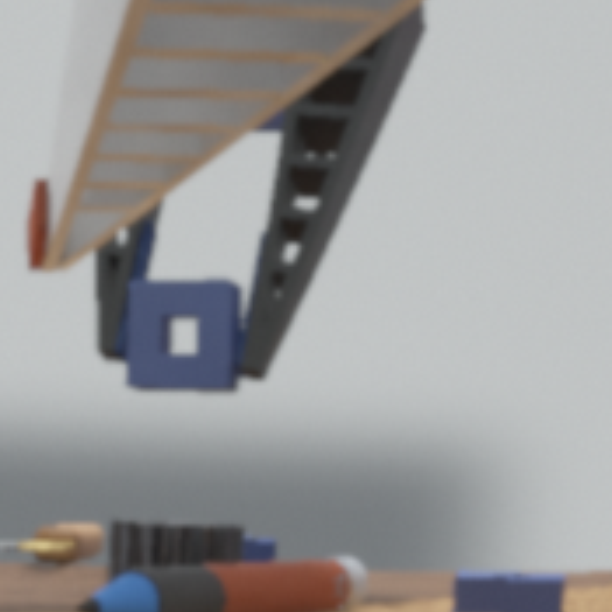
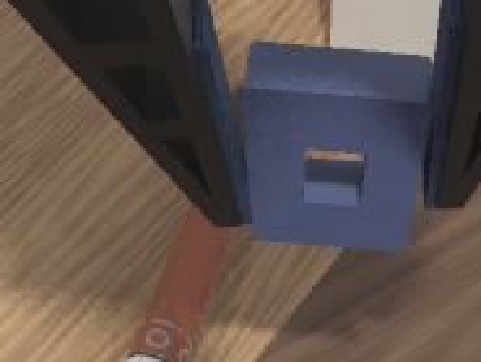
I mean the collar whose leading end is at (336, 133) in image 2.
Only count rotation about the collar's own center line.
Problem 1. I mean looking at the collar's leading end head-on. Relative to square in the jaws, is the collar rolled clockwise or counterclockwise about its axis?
counterclockwise
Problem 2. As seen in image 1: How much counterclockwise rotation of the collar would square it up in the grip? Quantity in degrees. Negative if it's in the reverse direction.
-6
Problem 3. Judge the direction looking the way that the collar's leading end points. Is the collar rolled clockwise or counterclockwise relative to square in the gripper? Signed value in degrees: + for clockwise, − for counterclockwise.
6
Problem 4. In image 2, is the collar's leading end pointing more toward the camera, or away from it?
away
